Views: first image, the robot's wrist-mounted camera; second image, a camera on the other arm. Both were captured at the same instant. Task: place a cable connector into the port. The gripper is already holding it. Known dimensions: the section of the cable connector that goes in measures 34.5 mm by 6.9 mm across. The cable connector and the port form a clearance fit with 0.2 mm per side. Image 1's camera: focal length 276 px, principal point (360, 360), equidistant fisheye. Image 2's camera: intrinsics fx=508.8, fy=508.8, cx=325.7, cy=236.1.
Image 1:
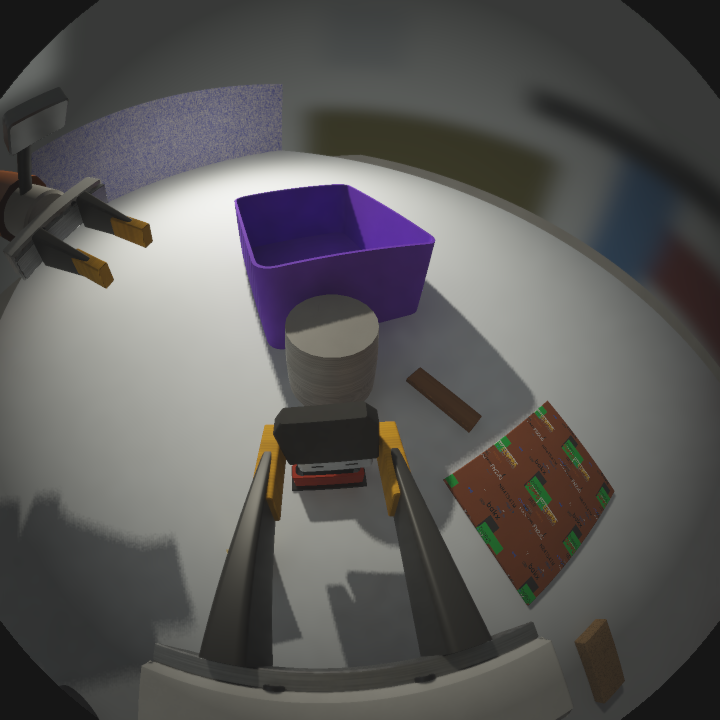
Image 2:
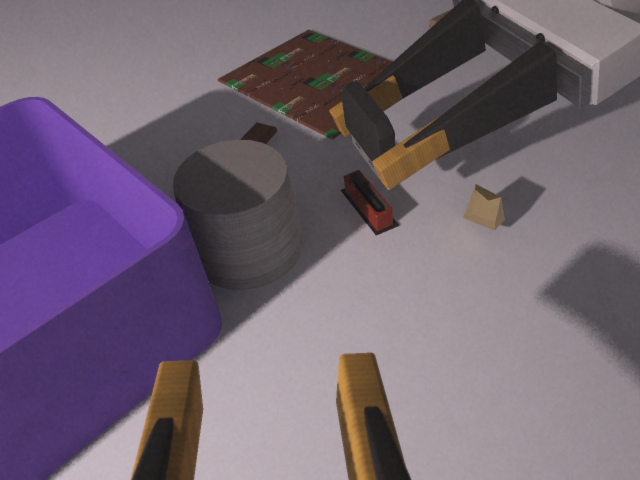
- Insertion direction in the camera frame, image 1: [-0.07, 0.70, 0.71]
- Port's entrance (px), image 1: (328, 468)
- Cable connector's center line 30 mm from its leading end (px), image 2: (367, 116)
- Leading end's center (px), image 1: (335, 463)

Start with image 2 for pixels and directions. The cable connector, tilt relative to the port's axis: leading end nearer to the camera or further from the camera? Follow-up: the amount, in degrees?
Further, 7 deg
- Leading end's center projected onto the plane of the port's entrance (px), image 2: (372, 183)
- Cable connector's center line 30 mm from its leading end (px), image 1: (326, 427)

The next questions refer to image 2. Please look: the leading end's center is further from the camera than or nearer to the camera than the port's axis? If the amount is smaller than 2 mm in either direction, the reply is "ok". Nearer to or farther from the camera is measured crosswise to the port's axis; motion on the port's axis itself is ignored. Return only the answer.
Further

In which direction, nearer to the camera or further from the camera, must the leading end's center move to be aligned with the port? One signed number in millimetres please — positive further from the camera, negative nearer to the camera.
-6
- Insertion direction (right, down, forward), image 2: [0.12, 0.64, 0.76]
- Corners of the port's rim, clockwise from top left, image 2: (346, 176), (357, 171), (389, 208), (377, 213)
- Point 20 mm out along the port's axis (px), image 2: (364, 164)
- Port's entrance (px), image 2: (367, 191)

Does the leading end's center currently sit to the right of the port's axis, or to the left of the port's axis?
Right
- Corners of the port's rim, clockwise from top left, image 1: (295, 463), (359, 459), (361, 472), (295, 476)

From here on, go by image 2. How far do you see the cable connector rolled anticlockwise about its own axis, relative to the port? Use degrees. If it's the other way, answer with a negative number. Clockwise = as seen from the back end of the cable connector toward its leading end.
-2

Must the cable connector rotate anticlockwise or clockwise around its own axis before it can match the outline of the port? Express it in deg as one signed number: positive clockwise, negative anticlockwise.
-2
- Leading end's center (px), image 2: (371, 157)
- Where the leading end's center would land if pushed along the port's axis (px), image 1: (335, 477)
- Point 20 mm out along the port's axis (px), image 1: (326, 452)

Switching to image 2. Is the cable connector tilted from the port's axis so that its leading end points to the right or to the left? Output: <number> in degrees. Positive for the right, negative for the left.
1
